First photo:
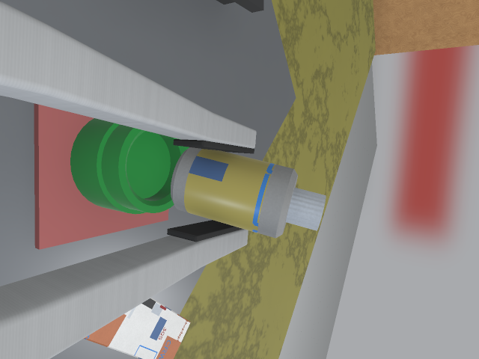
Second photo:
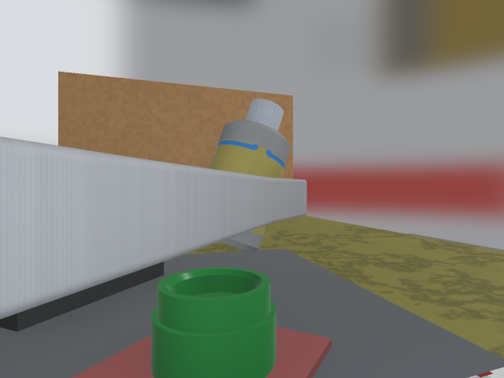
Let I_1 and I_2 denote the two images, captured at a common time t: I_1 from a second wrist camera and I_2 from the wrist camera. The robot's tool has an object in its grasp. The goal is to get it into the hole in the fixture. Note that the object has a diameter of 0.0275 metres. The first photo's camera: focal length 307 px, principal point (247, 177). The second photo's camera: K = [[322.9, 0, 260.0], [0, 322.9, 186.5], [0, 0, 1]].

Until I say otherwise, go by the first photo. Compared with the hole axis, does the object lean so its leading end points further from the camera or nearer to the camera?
nearer
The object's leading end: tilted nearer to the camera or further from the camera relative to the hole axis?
nearer
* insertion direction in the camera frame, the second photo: [0.00, 1.00, 0.00]
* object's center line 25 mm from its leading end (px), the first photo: (242, 191)
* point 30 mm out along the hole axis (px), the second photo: (215, 200)
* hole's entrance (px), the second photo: (215, 280)
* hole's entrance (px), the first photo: (160, 165)
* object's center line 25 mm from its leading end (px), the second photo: (243, 180)
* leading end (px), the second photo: (221, 242)
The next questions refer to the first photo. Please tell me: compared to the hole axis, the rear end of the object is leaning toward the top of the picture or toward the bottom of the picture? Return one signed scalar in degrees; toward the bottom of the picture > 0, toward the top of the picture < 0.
8
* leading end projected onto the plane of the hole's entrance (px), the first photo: (159, 173)
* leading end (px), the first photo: (184, 176)
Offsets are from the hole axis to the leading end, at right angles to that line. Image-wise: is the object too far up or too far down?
Too far down
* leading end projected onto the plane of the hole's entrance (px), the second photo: (221, 282)
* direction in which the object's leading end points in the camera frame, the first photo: [-0.95, -0.25, 0.18]
